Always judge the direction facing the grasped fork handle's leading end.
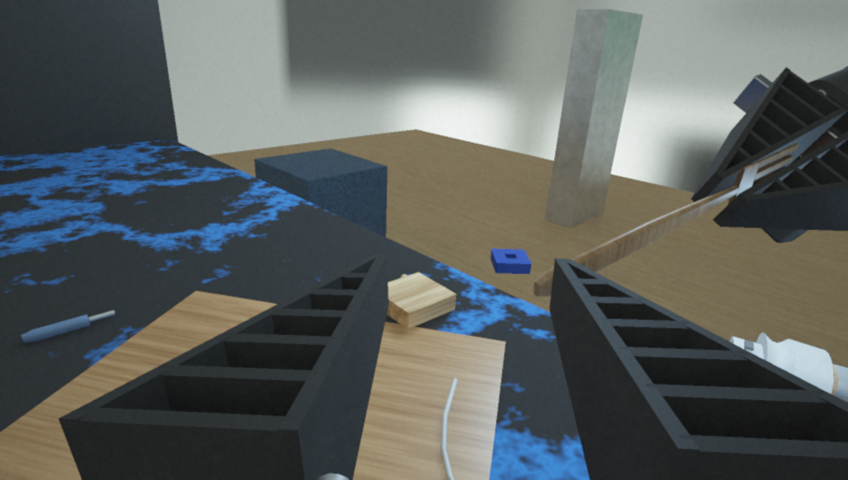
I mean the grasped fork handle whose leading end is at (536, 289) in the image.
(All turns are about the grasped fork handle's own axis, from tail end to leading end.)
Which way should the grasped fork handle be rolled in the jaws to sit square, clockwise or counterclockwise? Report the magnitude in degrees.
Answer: Clockwise, 23 degrees
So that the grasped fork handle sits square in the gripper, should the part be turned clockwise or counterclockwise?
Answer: Clockwise
